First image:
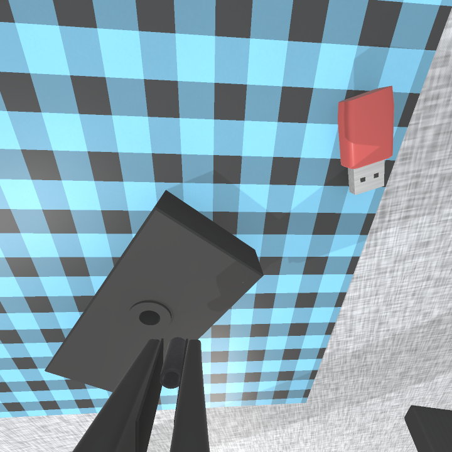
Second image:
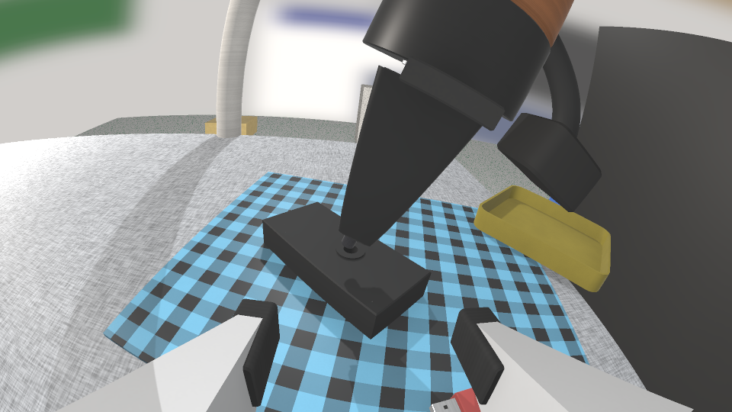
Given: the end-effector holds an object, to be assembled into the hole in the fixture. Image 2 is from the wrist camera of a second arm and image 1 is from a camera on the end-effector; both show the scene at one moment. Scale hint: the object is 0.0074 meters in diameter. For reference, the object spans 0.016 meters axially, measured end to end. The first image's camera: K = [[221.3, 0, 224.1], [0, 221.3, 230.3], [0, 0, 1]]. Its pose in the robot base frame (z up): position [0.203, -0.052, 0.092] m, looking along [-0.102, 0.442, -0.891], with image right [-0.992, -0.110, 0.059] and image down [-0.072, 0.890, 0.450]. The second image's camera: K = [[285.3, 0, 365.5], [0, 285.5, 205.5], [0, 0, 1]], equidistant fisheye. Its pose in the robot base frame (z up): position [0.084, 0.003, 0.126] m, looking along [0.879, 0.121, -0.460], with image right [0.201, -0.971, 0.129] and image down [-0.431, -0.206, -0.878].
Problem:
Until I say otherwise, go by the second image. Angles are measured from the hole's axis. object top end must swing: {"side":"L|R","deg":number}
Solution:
{"side":"L","deg":17.0}

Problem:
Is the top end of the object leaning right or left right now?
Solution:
Right

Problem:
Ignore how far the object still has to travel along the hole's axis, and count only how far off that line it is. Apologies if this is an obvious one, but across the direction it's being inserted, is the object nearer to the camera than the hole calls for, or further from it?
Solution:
nearer

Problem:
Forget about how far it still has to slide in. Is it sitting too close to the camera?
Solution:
Yes

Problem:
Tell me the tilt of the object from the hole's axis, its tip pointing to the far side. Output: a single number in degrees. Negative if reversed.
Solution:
2.5
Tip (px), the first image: [177, 345]
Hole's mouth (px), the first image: [149, 318]
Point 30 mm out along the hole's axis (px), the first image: [126, 395]
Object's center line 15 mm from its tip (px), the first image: [171, 377]
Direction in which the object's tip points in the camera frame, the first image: [-0.08, -0.17, 0.98]
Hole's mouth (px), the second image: [350, 249]
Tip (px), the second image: [347, 243]
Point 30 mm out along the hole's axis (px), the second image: [356, 205]
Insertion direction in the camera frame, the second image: [-0.13, 0.88, 0.46]
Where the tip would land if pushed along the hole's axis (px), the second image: [345, 262]
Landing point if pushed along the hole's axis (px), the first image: [181, 318]

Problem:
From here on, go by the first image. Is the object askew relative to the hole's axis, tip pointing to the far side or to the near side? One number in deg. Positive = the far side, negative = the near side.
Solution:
16.9

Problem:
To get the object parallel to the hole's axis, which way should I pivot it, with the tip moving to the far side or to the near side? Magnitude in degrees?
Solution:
Near side, 16.9°
